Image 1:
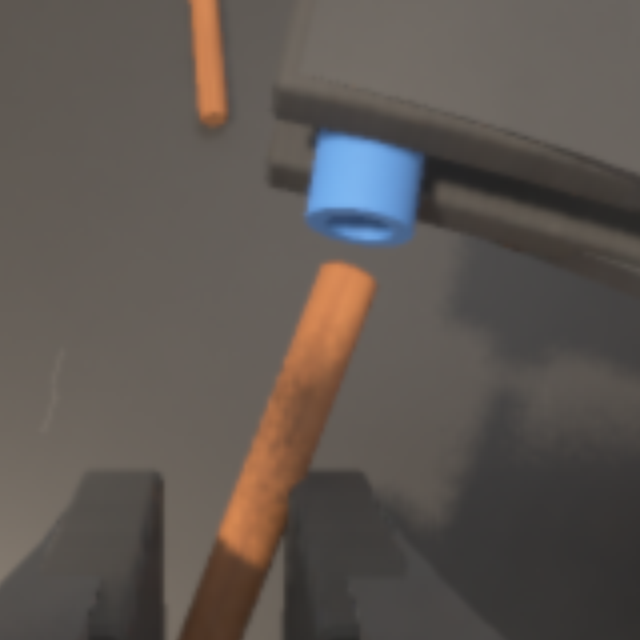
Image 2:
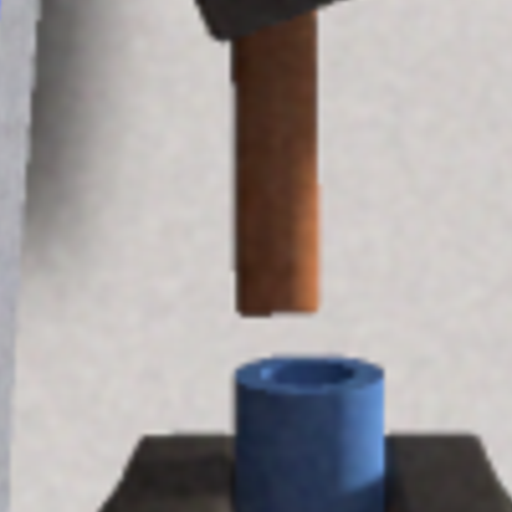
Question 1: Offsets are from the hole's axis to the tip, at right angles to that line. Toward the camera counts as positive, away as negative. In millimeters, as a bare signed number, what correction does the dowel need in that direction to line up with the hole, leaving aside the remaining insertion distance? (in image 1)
1.7
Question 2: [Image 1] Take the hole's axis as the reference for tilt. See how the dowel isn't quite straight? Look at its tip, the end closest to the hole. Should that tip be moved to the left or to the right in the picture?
Left
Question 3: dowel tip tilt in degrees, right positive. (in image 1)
12
